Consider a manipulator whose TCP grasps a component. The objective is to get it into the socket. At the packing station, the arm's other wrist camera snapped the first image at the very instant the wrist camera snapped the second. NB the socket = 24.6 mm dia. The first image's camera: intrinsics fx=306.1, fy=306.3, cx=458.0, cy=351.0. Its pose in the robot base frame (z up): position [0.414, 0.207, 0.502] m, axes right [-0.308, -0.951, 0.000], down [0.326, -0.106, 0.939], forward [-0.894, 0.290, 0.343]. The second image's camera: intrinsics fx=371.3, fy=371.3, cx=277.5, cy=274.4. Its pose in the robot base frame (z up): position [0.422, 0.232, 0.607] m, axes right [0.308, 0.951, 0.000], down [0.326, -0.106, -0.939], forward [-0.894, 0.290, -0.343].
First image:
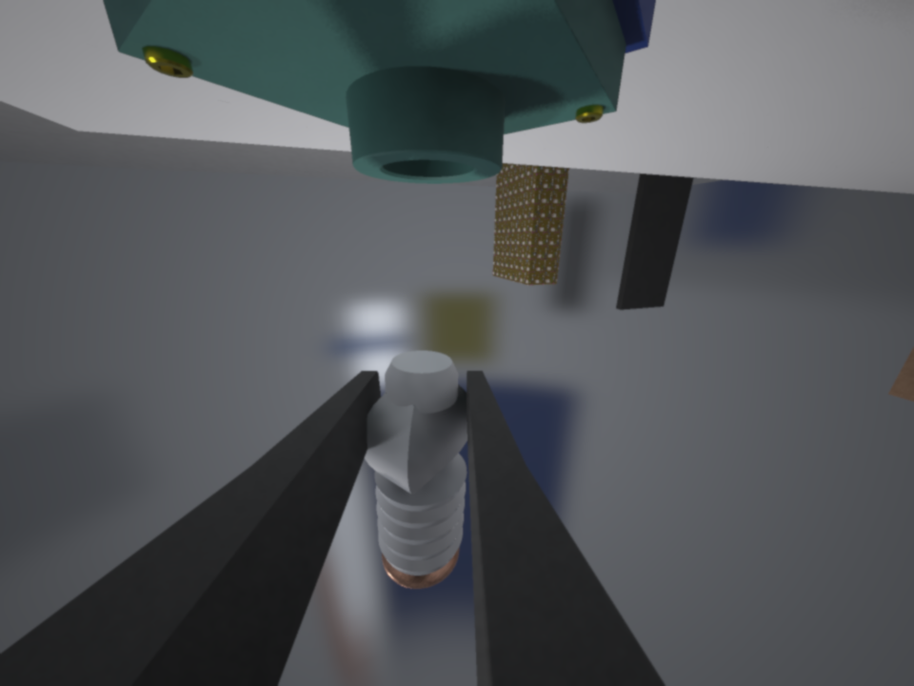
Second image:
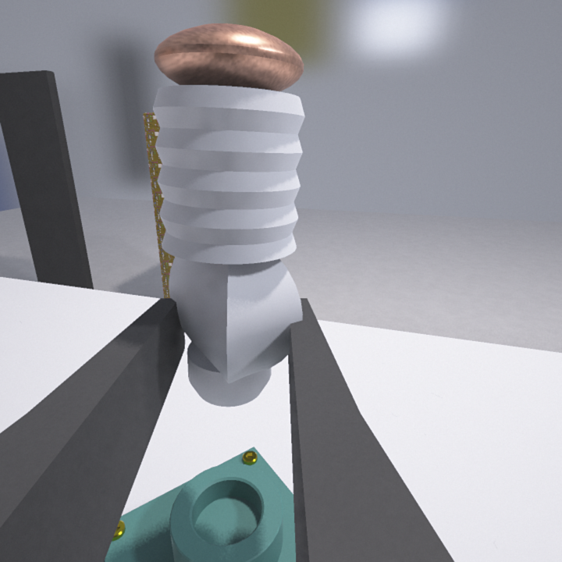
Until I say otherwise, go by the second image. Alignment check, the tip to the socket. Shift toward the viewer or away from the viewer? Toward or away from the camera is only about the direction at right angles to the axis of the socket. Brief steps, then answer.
The second image: tip at [230, 384], socket at [227, 508]
The first image: tip at [422, 360], socket at [429, 171]
Let g be the gap along the axis, d the offset away from the second image's camera, and s the offset to the right in the second image
s ≈ 3.3 mm
In the second image it looks 30.8 mm out along the axis: 0.62 g + 0.78 d - 0.01 s = 30.8
In the first image it looks 52.8 mm out along the axis: 0.98 g + 0.17 d + 0.05 s = 52.8
Solving: g = 54.3 mm, d = -3.7 mm
Final answer: Away

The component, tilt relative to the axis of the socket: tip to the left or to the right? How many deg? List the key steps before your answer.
Tip at [230, 384]
50 mm back along its center line: [230, 216]
If it were straight, that would be at [221, 216]
The difference has a component of 9.1 px to the right
At about 4.04 px/mm, that's 9.1 / 4.04 = 2.3 mm
Its tail end leans asin(2.3 / 50) = 3° that way, so its tip points to the left
Final answer: Left, 3 deg

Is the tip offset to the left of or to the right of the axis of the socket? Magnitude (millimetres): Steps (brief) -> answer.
Tip at [230, 384], socket at [227, 508]
Gap along the axis ≈ 54.2 mm
Pushed straight in, it lands at [237, 516]
Its miss has a component of 9.5 px to the right
Scale that way ≈ 2.92 px/mm
Offset = 9.5 / 2.92 = 3.3 mm
Final answer: Right, 3.3 mm

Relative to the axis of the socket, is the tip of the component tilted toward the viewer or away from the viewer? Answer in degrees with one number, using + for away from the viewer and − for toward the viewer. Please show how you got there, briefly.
If it were straight, the component would be seen about 54° from end-on
It's seen about 53° from end-on
Its tail end leans 54 - 53 = 1° toward the viewer, so its tip points away from the viewer
Final answer: +1
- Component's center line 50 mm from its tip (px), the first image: [421, 483]
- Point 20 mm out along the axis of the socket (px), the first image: [431, 249]
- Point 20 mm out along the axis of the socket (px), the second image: [224, 464]
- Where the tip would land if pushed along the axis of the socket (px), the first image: [413, 169]

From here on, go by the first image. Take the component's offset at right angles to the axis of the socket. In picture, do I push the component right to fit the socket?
Yes

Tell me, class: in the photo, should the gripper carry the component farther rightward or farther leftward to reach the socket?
It should carry it farther rightward.
